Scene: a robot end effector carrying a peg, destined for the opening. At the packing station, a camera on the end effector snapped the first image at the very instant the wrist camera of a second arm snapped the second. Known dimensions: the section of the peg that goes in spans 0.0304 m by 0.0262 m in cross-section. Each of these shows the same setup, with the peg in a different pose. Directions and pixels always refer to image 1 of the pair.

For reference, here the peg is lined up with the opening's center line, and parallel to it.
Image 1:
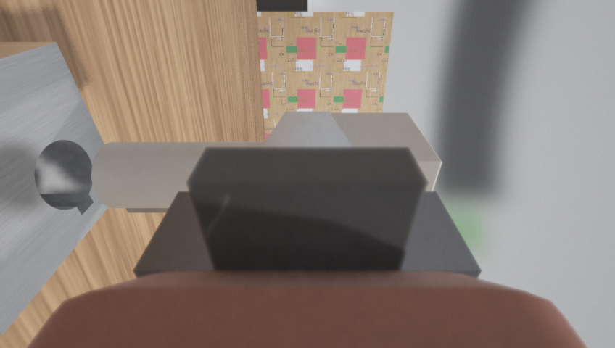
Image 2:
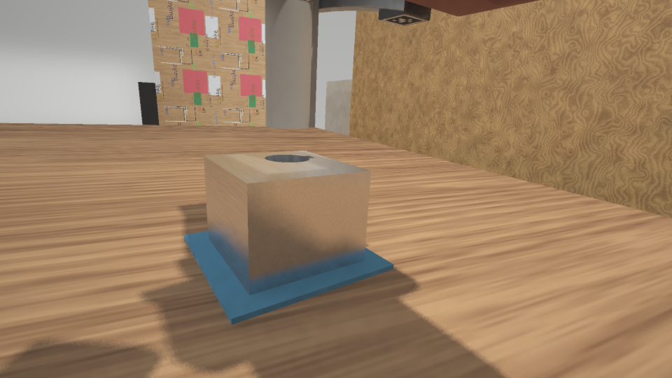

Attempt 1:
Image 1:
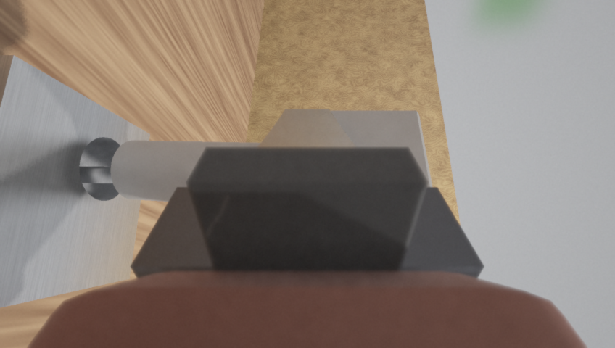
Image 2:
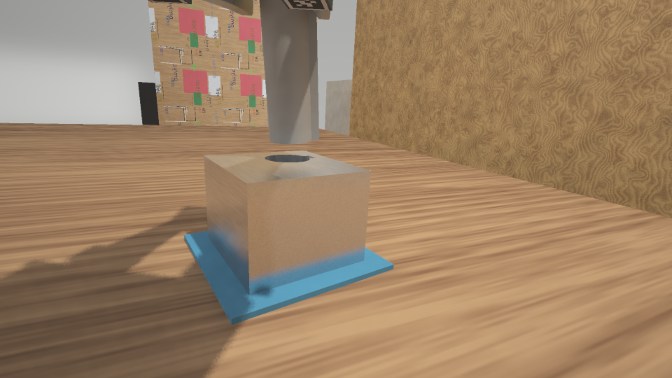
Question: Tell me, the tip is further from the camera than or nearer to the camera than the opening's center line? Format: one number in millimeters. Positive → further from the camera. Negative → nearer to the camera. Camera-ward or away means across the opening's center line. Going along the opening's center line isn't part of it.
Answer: 2.5

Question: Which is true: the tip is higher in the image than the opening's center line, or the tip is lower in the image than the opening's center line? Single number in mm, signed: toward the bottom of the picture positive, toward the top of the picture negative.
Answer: 0.2

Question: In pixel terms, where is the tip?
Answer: (135, 169)

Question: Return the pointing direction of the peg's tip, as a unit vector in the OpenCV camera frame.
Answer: [-0.99, -0.04, 0.16]

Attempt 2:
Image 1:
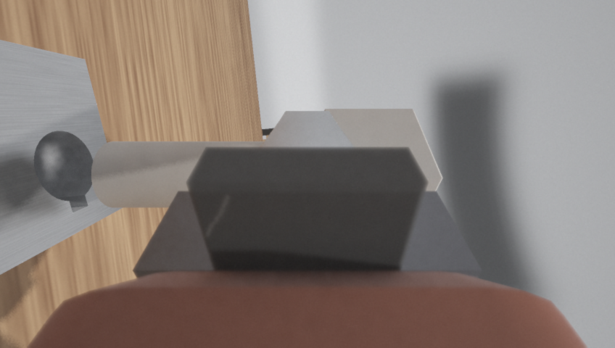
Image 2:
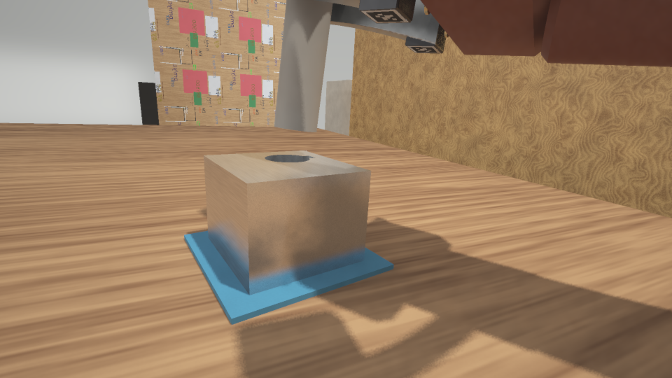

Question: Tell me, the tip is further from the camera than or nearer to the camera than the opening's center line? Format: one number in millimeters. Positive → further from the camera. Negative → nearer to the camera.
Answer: 0.6

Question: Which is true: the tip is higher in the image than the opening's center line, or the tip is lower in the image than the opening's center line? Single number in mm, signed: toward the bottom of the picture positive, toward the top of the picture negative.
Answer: 5.3

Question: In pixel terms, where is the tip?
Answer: (115, 174)

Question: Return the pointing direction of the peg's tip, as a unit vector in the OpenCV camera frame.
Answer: [-1.00, 0.00, 0.00]

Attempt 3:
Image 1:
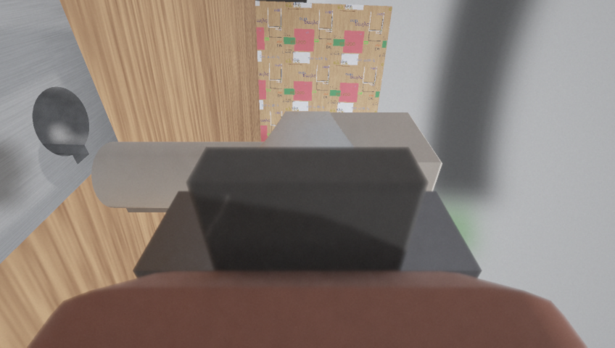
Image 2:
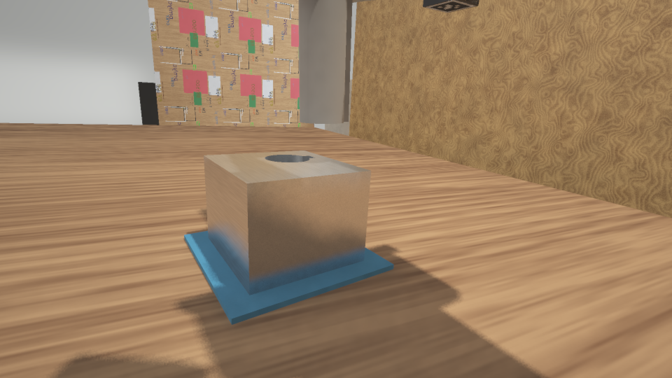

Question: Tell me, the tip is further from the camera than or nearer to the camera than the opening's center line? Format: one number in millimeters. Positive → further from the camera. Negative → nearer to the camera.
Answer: -4.8

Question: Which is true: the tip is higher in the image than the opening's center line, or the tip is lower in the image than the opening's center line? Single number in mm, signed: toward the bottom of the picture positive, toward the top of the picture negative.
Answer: 20.5

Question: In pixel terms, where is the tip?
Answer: (116, 174)

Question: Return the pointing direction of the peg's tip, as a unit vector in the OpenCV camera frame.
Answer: [-1.00, 0.00, 0.00]
